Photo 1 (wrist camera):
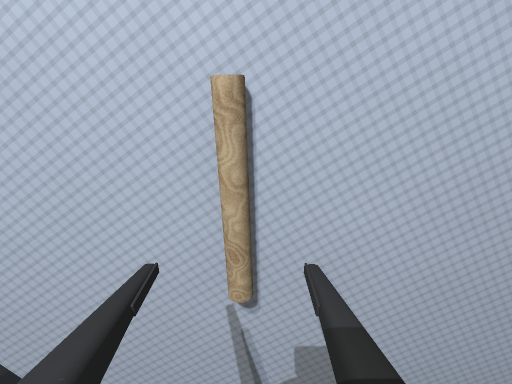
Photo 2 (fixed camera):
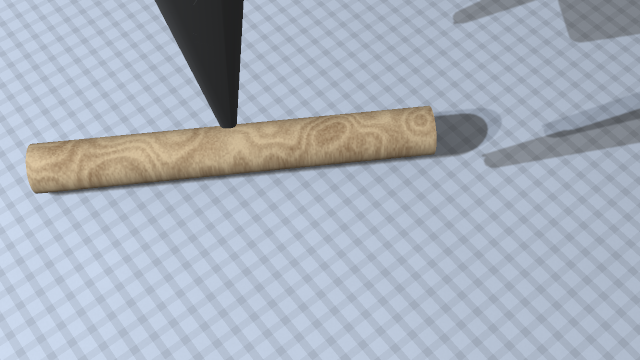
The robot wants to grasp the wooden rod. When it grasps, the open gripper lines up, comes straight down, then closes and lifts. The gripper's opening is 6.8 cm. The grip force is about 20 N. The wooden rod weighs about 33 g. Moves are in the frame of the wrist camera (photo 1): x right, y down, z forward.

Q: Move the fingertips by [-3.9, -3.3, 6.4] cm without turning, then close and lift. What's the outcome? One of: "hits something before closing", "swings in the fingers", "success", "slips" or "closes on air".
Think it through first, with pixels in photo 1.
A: Open fingertips: [138, 194] and [232, 195]
Their height above the table: 0.6 cm
Way in: a finger hits the wooden rod at [233, 200].
Answer: hits something before closing

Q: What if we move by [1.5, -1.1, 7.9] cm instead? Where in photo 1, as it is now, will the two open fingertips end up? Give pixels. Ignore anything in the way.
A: [216, 222] and [303, 222]

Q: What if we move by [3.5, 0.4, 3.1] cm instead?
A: [239, 259] and [353, 259]

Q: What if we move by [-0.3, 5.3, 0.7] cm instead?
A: [159, 370] and [296, 370]

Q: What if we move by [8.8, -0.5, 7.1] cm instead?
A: [313, 232] and [403, 233]

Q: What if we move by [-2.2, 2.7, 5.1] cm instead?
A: [155, 284] and [256, 284]

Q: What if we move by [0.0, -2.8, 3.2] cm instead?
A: [179, 204] and [293, 205]

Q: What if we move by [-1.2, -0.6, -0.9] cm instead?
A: [122, 259] and [280, 259]
